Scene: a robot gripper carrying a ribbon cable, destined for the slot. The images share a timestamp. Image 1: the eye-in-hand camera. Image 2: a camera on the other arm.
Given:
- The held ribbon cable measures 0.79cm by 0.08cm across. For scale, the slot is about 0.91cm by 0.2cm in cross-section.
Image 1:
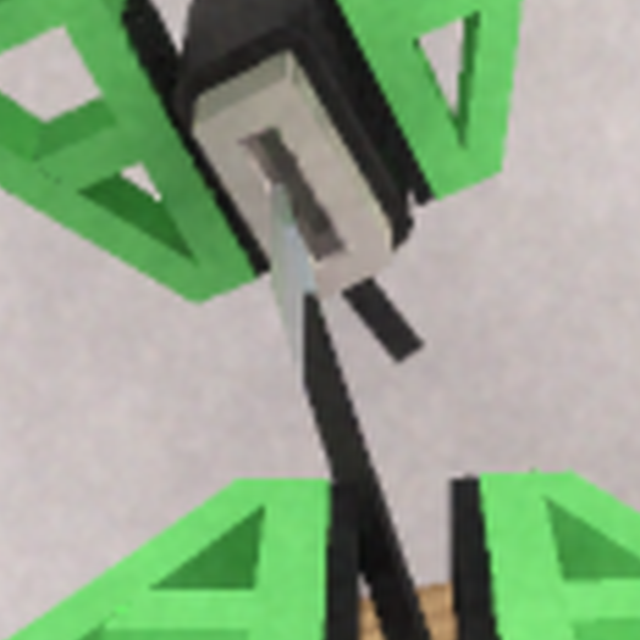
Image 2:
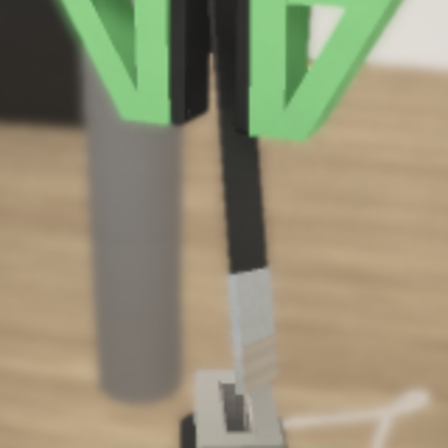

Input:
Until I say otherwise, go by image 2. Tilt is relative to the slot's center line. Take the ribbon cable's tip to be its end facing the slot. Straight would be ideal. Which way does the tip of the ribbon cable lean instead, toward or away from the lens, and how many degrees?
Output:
Toward the lens, 17°

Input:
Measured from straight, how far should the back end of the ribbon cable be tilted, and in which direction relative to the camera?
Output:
17°, toward the camera
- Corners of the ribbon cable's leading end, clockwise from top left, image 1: (268, 185), (282, 183), (284, 286), (271, 288)
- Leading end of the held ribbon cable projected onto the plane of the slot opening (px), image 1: (276, 229)
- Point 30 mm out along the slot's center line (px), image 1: (301, 463)
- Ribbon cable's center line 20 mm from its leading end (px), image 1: (351, 472)

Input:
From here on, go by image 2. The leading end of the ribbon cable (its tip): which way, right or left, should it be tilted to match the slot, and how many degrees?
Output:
Left, 5°

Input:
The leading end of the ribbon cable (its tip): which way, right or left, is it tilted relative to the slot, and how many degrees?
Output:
Right, 5°

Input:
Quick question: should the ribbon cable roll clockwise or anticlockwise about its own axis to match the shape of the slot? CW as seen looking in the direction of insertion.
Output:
Anticlockwise

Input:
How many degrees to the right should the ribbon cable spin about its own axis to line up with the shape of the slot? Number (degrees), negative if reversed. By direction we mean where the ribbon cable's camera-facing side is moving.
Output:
26
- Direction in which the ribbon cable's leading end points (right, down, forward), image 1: [-0.22, -0.50, 0.84]
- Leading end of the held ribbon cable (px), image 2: (258, 384)
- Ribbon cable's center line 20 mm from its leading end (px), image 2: (240, 154)
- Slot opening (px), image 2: (235, 404)

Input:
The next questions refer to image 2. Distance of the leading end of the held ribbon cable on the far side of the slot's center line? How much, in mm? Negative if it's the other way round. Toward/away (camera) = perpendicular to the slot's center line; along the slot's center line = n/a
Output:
2
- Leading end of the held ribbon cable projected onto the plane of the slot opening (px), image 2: (257, 396)
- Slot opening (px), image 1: (295, 197)
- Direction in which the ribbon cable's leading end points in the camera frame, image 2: [0.08, 1.00, 0.00]
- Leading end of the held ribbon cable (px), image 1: (276, 237)
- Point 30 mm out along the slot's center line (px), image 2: (238, 49)
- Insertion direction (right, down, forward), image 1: [-0.03, -0.29, 0.96]
